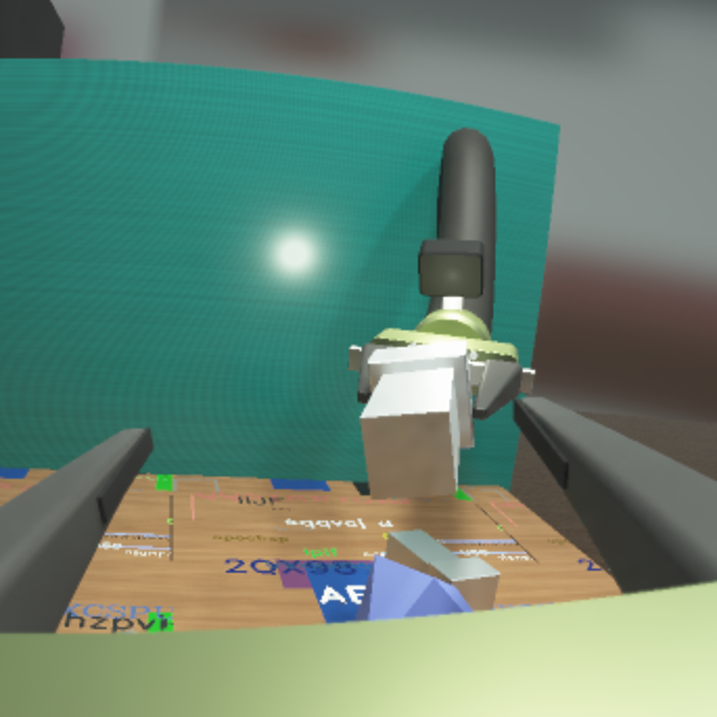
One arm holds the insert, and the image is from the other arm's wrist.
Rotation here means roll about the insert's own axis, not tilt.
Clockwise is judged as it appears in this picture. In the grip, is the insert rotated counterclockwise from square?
yes
